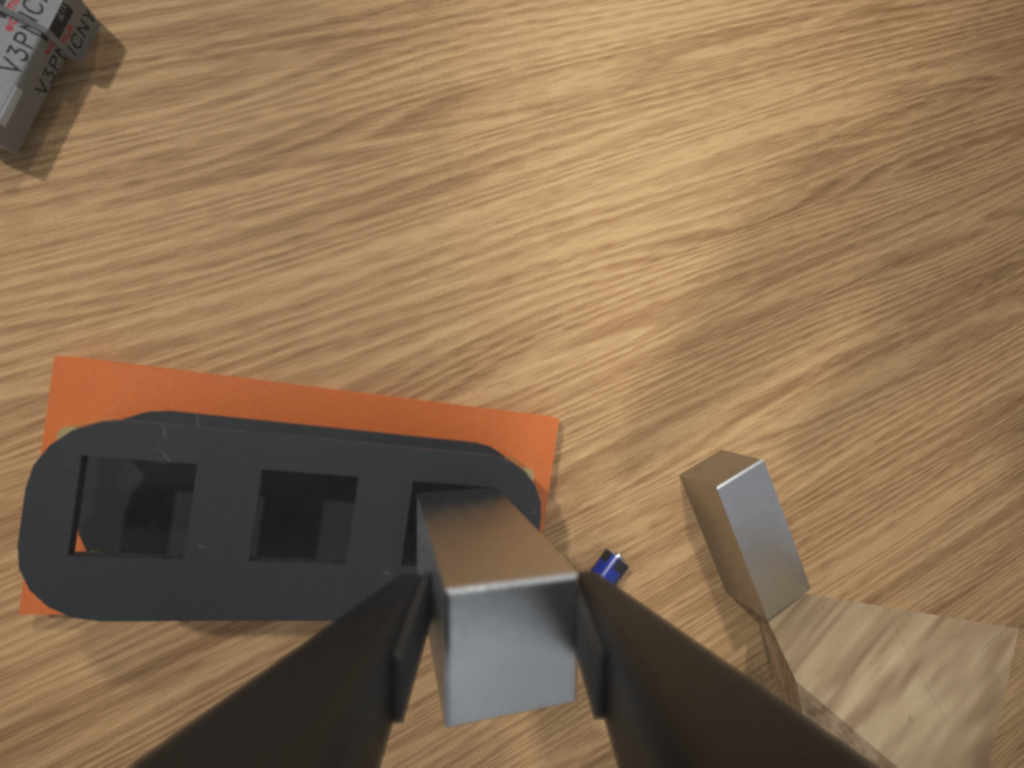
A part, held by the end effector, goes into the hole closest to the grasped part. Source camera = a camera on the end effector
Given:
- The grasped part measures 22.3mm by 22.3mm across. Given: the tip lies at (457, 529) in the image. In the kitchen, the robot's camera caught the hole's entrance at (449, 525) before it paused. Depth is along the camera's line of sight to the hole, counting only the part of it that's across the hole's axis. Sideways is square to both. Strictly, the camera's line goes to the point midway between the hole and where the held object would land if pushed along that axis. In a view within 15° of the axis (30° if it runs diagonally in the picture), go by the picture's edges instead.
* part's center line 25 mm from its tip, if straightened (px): (475, 566)
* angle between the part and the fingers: 14 degrees
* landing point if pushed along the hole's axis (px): (456, 526)
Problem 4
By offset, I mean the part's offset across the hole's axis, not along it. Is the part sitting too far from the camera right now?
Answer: Yes
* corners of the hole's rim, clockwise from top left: (412, 481), (495, 487), (483, 568), (400, 565)
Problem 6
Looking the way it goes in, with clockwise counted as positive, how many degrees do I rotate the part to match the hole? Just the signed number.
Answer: +8
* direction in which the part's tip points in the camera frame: [-0.27, -0.04, 0.96]
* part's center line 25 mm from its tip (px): (475, 566)
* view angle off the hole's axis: 21 degrees
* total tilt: 0 degrees
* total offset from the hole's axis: 2 mm
